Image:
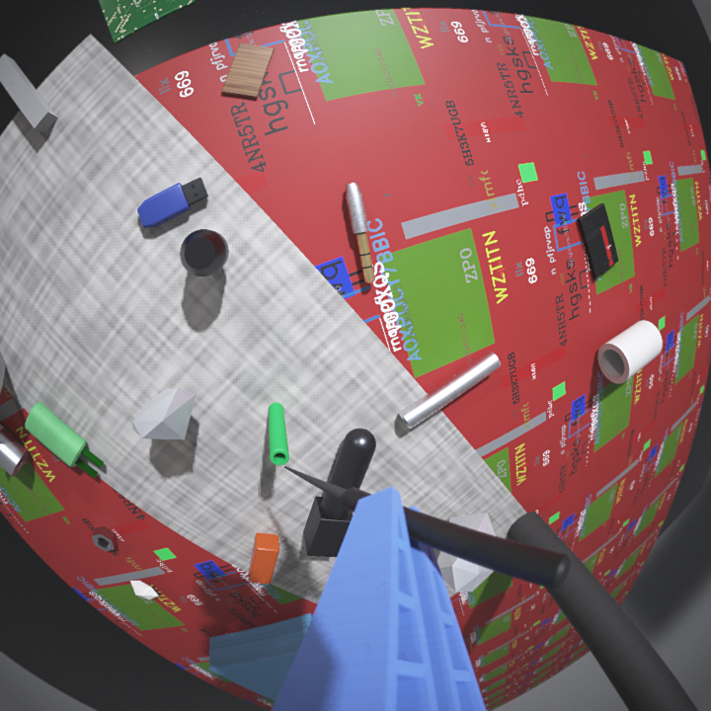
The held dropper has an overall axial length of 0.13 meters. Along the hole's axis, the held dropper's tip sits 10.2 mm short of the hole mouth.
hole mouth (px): [279, 457]
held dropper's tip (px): [285, 467]
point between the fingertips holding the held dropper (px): [390, 506]
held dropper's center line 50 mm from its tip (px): [347, 496]
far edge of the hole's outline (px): [280, 462]
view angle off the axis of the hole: 34 degrees
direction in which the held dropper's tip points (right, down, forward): [-0.61, 0.04, 0.79]
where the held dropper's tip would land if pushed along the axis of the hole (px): [284, 455]
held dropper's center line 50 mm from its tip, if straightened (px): [295, 544]
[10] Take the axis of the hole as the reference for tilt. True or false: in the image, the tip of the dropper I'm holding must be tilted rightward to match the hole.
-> True
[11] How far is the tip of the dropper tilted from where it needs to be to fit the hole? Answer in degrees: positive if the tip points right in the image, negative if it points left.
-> -25°
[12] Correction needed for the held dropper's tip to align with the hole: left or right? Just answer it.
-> left
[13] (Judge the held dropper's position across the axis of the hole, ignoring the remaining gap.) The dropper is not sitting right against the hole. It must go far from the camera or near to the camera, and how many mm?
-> Far from the camera, by 1 mm.
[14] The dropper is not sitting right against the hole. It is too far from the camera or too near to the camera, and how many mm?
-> Too near to the camera, by 1 mm.
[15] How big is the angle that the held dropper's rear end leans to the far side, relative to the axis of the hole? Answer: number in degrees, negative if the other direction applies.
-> -19
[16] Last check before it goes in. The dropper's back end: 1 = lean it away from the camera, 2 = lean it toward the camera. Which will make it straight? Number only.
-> 1
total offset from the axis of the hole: 3 mm
